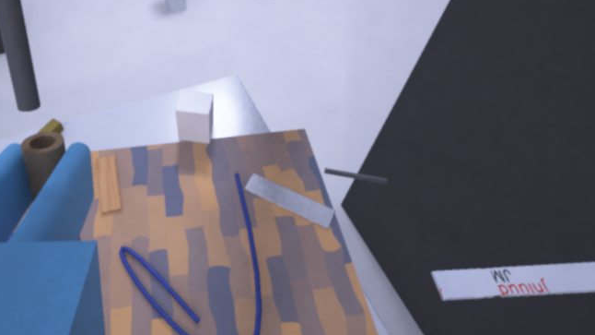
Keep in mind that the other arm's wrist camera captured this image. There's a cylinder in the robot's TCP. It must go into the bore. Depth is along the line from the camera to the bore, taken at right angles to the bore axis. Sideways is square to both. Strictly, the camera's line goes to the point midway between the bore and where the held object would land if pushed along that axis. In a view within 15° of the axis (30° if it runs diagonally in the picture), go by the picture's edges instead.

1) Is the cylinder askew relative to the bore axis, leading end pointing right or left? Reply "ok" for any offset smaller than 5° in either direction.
ok
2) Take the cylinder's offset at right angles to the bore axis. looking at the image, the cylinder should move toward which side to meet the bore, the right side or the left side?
the right side
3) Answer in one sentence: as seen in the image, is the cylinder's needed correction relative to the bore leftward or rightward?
Its needed correction is rightward.
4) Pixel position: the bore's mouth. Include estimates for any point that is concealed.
[42, 142]
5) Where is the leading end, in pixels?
[29, 106]
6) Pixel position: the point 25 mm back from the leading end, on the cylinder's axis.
[9, 10]
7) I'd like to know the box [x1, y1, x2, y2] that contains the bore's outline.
[29, 135, 55, 149]
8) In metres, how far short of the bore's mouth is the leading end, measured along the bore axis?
0.0109 m
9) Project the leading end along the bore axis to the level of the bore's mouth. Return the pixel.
[36, 142]
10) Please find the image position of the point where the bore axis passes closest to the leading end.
[35, 106]
